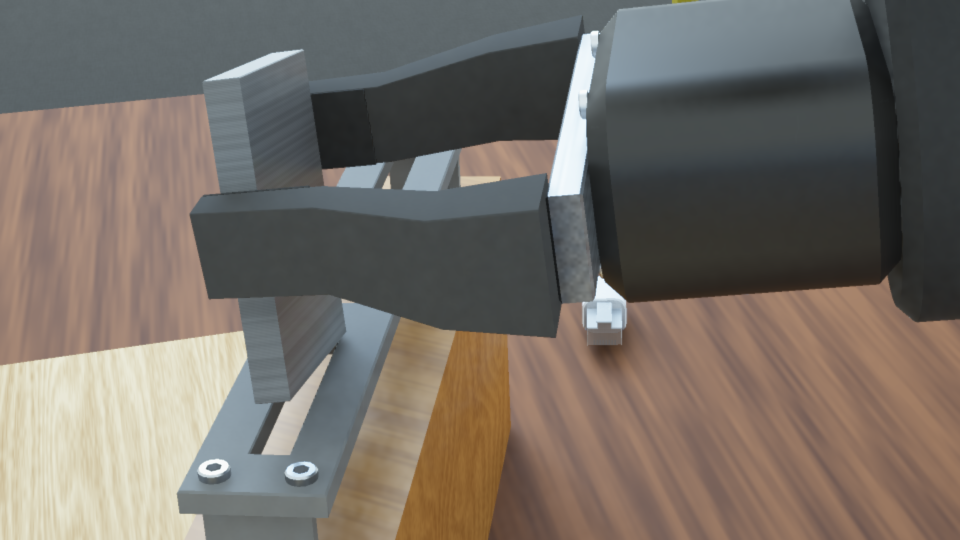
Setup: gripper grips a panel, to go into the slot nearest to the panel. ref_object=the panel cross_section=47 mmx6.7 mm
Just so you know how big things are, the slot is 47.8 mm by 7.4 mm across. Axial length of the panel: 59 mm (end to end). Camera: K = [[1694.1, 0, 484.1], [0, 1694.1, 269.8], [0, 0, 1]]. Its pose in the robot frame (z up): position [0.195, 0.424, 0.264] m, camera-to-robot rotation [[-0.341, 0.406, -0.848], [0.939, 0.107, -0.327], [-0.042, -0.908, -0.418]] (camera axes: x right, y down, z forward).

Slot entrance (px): (297, 390)
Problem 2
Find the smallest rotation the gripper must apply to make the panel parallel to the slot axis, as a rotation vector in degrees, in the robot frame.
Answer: [-9, 10, 0]
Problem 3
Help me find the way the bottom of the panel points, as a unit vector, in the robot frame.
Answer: [0.17, 0.15, -0.97]
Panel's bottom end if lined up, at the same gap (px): (295, 366)
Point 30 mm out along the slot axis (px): (283, 249)
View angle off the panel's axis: 75°
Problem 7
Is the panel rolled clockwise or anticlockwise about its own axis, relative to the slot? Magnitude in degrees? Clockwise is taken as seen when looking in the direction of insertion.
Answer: 0°
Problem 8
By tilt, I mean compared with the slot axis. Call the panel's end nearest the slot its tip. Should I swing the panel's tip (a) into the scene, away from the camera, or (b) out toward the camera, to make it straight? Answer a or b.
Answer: a
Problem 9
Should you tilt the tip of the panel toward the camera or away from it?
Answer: away
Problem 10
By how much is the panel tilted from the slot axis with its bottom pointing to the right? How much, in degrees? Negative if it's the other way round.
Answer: 3
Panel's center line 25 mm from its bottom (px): (284, 240)
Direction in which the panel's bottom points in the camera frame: [0.13, 0.97, 0.21]
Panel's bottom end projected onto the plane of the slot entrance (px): (306, 389)
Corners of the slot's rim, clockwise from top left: (304, 334), (340, 334), (289, 454), (249, 453)
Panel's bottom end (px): (303, 366)
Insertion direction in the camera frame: [0.04, 0.91, 0.42]
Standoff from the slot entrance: 0.52 cm
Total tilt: 13°
